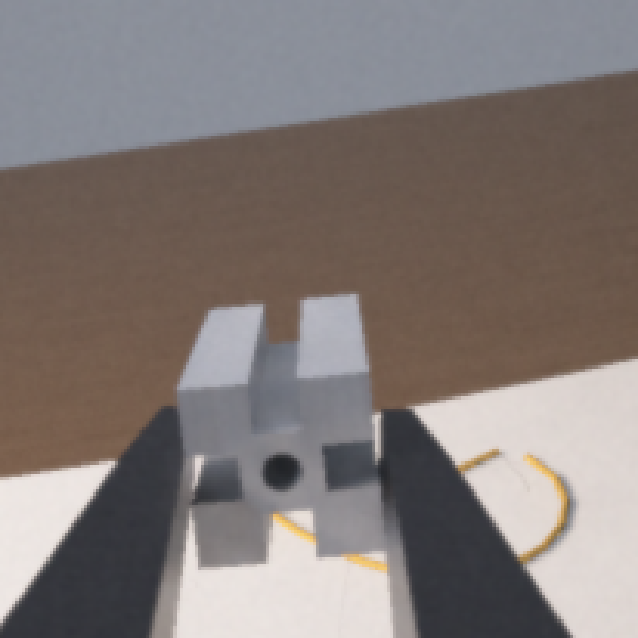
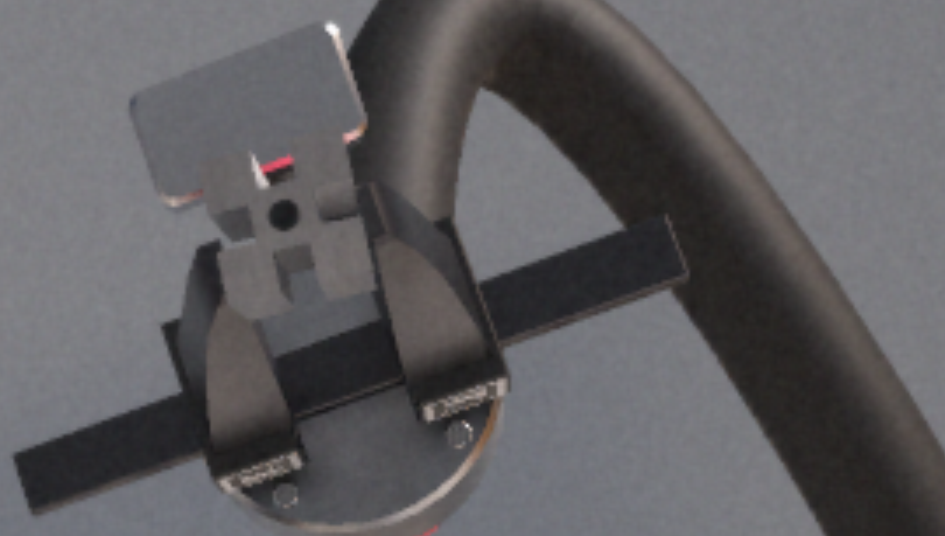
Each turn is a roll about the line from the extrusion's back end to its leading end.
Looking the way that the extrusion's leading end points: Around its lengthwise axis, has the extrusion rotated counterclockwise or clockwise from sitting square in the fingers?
Counterclockwise
